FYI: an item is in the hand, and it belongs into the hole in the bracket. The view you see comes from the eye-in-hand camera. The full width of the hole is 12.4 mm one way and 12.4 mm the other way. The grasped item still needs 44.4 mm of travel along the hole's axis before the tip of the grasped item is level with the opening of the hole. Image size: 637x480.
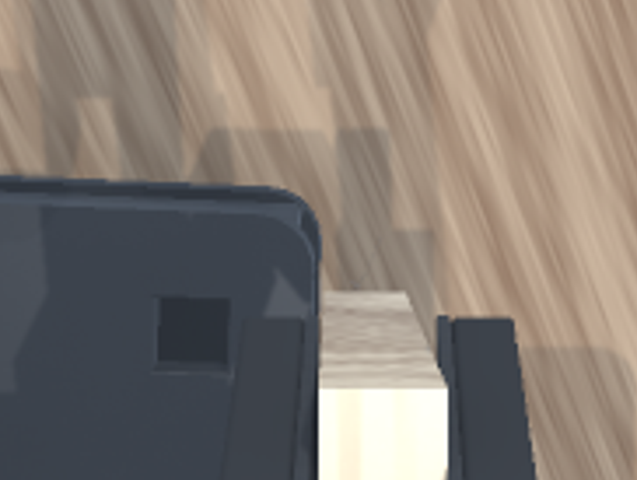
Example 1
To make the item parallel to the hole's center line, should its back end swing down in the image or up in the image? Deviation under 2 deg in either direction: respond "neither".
down
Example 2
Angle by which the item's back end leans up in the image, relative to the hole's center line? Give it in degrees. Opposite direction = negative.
+5
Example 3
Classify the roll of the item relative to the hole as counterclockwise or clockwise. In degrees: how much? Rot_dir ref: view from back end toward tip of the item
2 deg counterclockwise
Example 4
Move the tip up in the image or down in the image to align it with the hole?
down
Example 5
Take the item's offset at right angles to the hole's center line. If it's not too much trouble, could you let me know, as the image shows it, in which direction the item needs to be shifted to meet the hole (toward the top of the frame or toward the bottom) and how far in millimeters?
Toward the bottom of the frame, 10 mm
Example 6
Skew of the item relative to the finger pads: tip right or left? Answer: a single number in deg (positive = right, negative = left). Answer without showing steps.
-2
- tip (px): (364, 332)
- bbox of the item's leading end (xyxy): [324, 292, 405, 372]
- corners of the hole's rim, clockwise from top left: (152, 297), (228, 300), (227, 374), (152, 371)
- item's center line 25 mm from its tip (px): (368, 359)
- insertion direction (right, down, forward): [0.00, -0.24, 0.97]
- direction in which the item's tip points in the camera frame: [-0.03, -0.15, 0.99]
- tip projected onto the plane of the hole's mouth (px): (367, 273)
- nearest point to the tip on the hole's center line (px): (152, 407)
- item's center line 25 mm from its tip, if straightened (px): (363, 378)
